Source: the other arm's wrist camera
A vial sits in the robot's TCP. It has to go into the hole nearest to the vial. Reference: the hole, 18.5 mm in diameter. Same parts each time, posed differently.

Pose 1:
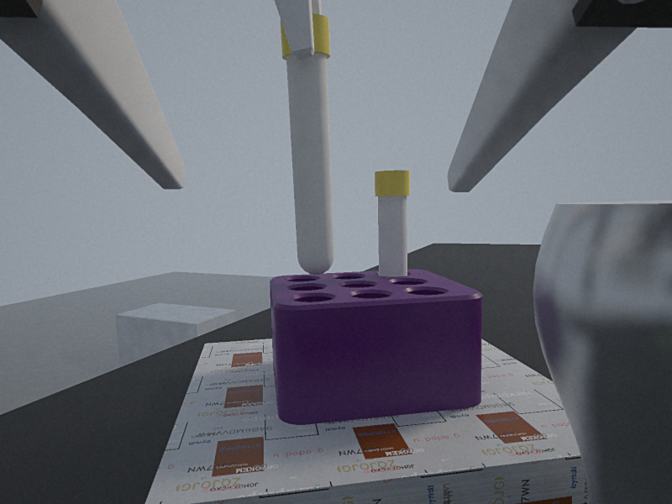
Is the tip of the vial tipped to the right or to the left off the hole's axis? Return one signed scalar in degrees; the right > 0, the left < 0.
+1
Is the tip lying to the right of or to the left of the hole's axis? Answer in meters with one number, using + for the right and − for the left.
+0.0020
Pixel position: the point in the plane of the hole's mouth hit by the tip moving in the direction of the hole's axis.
(317, 296)

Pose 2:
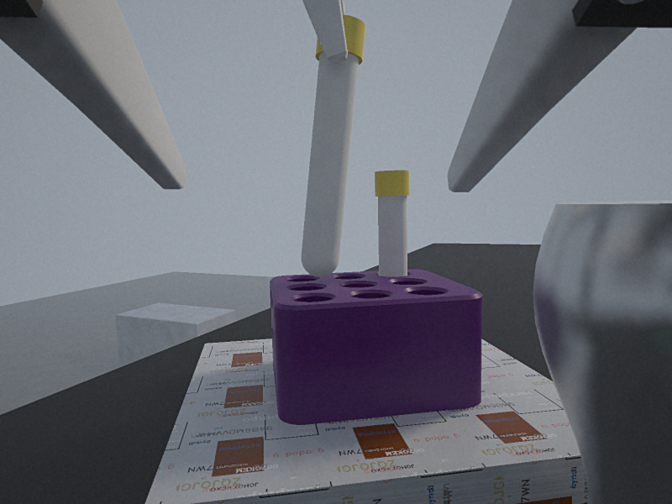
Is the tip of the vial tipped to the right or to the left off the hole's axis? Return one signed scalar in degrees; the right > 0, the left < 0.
-7
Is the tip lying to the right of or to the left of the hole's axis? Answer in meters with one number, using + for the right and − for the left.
+0.0026
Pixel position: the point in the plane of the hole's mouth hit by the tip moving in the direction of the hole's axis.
(319, 300)

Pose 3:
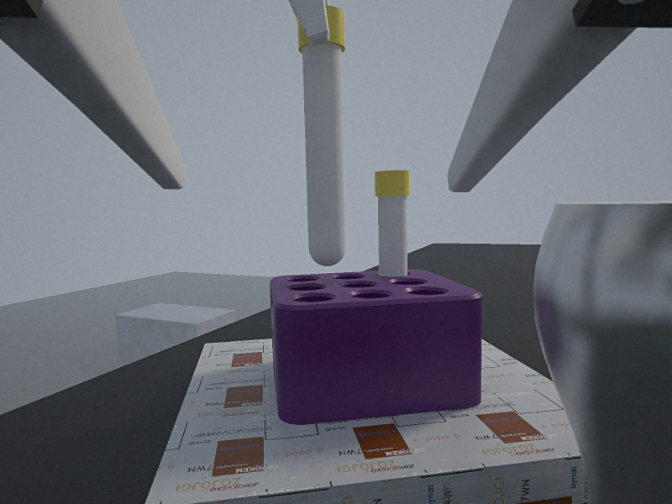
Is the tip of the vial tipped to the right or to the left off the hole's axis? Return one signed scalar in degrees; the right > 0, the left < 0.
0
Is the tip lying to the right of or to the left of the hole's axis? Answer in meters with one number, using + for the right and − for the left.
+0.0071
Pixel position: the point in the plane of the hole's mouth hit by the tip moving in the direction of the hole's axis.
(328, 297)

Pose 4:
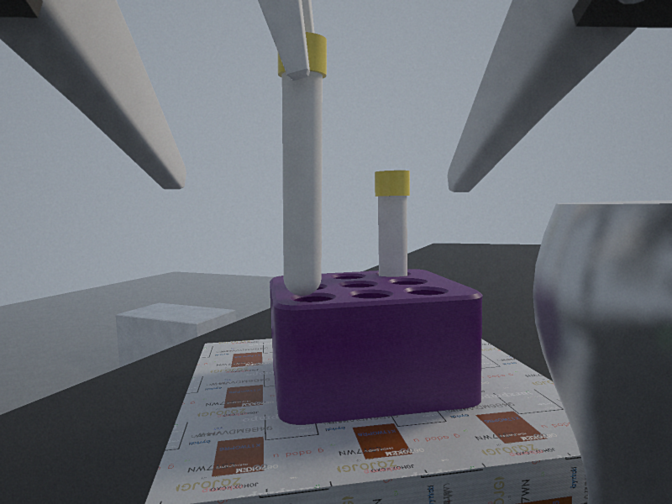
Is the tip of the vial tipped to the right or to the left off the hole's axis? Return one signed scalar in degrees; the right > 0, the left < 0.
-2
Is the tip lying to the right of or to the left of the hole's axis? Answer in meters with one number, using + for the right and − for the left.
-0.0048
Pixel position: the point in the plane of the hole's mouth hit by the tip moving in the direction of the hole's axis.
(302, 299)

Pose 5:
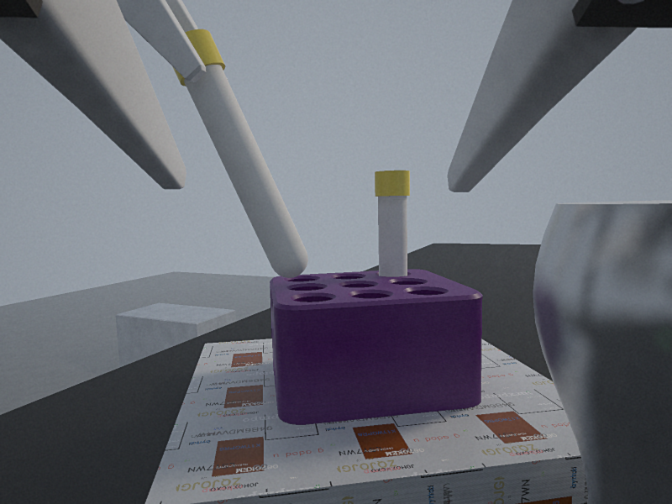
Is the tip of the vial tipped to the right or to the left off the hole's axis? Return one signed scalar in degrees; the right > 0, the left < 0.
+23
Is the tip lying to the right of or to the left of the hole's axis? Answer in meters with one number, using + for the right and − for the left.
-0.0070
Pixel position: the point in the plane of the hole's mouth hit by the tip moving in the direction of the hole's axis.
(297, 300)

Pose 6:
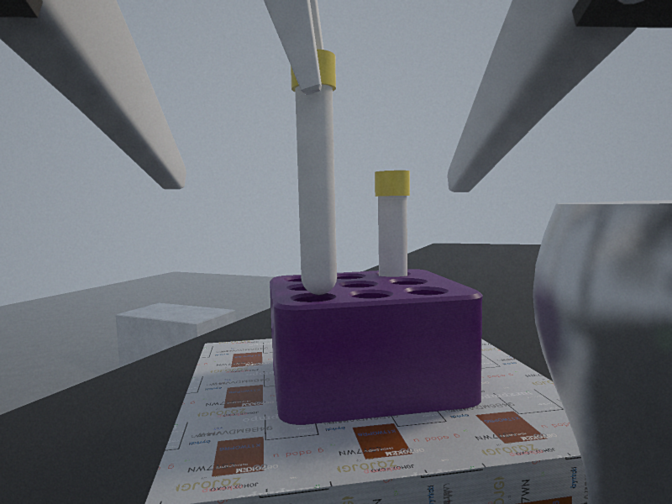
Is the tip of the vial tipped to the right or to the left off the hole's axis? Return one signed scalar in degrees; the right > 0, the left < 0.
0
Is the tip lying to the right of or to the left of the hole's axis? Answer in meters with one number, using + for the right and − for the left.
+0.0030
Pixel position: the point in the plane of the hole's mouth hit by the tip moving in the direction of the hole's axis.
(319, 294)

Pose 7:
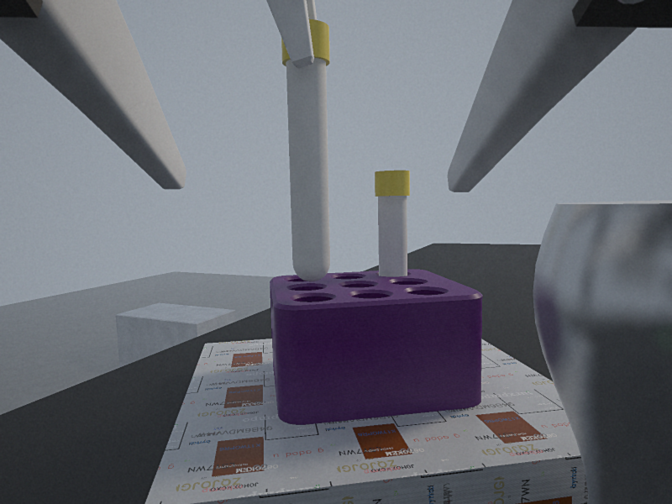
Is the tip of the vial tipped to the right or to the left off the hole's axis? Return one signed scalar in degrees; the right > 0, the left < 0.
0
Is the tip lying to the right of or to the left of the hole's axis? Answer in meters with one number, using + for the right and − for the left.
-0.0003
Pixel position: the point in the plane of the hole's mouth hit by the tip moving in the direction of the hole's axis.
(312, 298)

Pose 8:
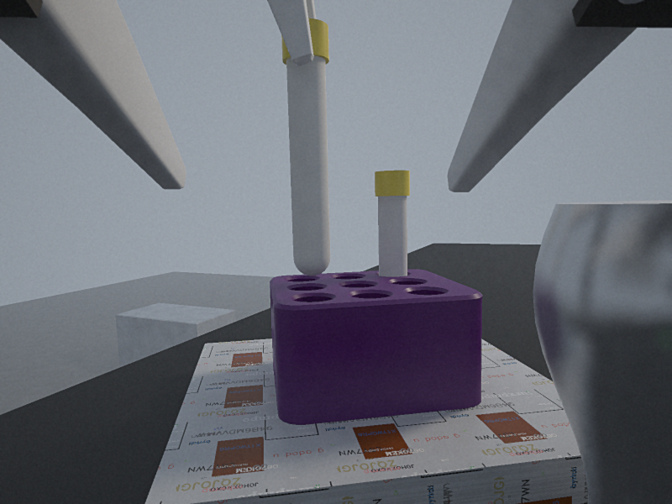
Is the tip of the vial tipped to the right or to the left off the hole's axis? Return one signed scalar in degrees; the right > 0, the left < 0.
0
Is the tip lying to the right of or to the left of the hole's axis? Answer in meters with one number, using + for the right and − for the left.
0.0000
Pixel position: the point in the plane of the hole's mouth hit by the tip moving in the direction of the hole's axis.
(313, 297)
